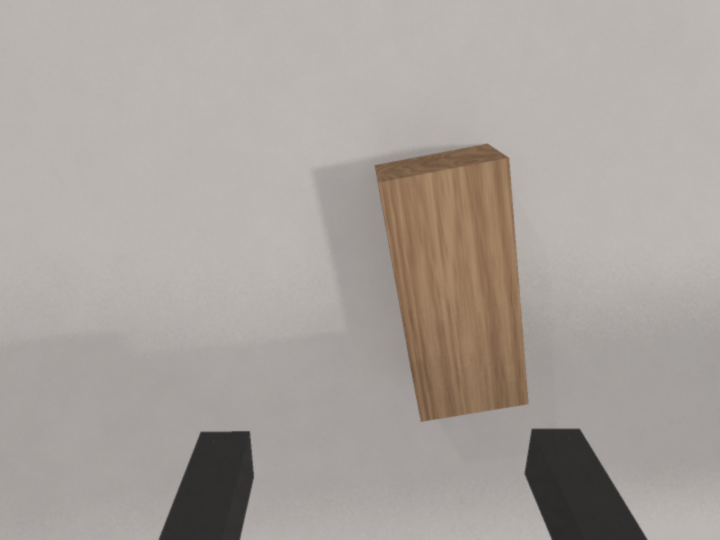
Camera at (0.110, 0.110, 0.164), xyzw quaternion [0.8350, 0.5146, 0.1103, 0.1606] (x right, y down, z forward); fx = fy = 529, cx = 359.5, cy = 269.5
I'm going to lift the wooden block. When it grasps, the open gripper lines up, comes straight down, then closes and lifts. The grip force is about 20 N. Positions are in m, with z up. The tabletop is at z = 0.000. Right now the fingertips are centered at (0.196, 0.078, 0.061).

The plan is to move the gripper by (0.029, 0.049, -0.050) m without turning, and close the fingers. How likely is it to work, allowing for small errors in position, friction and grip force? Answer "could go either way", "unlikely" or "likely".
unlikely
